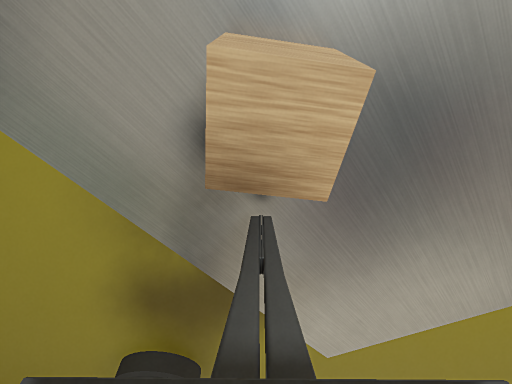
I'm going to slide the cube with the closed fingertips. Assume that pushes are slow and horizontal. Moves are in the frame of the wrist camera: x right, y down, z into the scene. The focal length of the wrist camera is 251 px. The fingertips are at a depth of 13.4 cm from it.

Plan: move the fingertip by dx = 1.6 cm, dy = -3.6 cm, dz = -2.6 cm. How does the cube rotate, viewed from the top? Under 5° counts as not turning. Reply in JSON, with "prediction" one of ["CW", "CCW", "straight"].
{"prediction": "CCW"}

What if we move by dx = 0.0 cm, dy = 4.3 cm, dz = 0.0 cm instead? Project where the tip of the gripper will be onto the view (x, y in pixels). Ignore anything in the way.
[261, 304]
